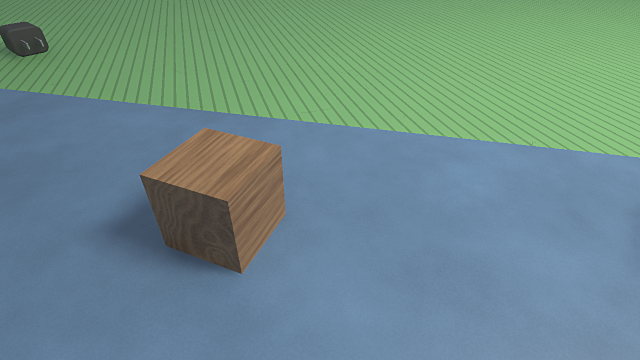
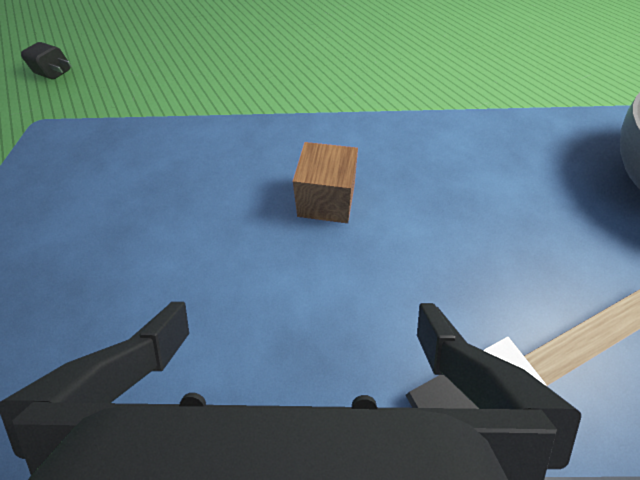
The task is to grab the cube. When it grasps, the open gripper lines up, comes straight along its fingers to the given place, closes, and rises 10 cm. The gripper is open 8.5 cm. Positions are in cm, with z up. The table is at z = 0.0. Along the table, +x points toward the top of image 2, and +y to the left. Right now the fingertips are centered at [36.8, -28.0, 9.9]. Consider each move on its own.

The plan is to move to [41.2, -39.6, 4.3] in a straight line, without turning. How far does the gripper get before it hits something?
All the way

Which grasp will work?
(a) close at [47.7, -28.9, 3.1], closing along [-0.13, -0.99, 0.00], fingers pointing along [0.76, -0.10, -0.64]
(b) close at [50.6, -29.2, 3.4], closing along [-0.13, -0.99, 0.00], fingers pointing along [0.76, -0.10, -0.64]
(b)

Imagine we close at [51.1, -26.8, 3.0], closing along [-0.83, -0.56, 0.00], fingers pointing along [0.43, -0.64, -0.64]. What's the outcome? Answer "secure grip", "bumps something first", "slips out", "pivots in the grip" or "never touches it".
slips out

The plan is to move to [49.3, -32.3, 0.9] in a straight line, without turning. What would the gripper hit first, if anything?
The cube

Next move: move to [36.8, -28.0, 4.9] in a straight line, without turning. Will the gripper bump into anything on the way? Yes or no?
No

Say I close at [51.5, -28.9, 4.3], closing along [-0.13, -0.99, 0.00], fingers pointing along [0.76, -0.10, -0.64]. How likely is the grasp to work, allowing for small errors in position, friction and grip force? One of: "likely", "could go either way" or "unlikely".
likely

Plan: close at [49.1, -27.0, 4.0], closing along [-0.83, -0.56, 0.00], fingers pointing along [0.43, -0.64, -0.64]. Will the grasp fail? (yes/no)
yes

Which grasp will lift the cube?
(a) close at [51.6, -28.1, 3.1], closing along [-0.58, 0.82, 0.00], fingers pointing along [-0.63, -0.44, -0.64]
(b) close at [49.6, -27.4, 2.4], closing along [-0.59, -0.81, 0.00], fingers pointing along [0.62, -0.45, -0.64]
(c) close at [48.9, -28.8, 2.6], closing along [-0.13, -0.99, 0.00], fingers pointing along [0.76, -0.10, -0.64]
(c)

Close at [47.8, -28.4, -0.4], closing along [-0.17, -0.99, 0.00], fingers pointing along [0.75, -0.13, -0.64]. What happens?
A finger hits the table on the way in.

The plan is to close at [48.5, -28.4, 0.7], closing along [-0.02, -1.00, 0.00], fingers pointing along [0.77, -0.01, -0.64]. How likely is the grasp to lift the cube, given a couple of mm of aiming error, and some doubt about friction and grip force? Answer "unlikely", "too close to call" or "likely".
too close to call
